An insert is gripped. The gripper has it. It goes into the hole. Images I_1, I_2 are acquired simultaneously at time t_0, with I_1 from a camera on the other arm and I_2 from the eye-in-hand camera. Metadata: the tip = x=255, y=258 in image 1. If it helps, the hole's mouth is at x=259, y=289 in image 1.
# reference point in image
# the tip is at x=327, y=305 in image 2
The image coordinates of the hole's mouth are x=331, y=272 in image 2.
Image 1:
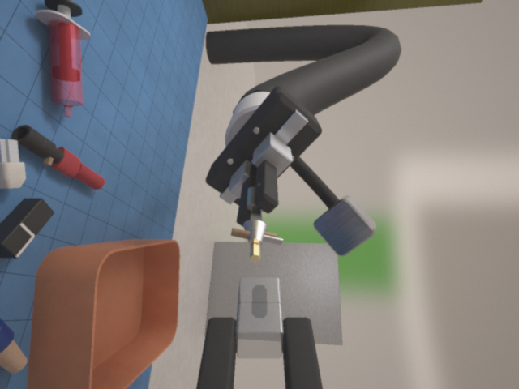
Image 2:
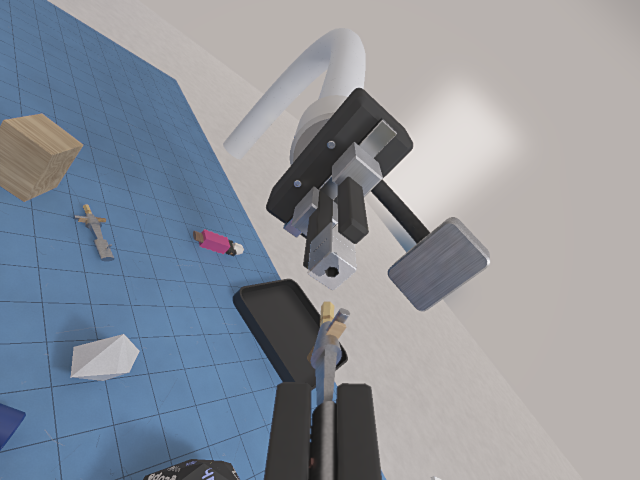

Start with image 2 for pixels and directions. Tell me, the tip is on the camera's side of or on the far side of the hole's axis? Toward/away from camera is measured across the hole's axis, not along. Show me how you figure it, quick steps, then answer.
Image 2: tip at x=327, y=305, hole at x=331, y=272
Image 1: tip at x=255, y=258, hole at x=259, y=289
Let g be the gap along the axis, d the offset away from image 2's camera, and s the offset to the right in image 2
s ≈ -1.4 mm
In image 2 it looks 12.7 mm out along the axis: 0.62 g + 0.79 d + 0.01 s = 12.7
In image 1 it looks -2.1 mm across the axis (right is positive): -0.77 d + 0.64 s = -2.1
Solving: g = 18.5 mm, d = 1.6 mm
Answer: far side
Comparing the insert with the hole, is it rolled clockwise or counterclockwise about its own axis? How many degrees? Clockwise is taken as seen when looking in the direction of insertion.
counterclockwise, 16°
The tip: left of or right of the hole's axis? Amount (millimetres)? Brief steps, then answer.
Tip at x=327, y=305, hole at x=331, y=272
Gap along the axis ≈ 18.7 mm
Pushed straight in, it lands at x=328, y=274
Its miss has a component of 3.3 px left
Scale that way ≈ 2.35 px/mm
Offset = 3.3 / 2.35 = 1.4 mm
Answer: left, 1.4 mm
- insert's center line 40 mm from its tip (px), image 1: x=255, y=210
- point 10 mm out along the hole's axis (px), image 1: x=259, y=271
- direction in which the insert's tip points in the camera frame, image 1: [0.00, 0.51, -0.86]
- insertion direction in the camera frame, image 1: [0.00, 0.51, -0.86]
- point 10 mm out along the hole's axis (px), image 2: x=331, y=287
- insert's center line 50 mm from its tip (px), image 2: x=323, y=438
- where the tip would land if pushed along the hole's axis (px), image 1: x=254, y=290
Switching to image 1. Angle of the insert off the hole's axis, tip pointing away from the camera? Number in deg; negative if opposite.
0
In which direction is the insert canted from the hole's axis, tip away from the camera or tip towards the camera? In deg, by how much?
0°
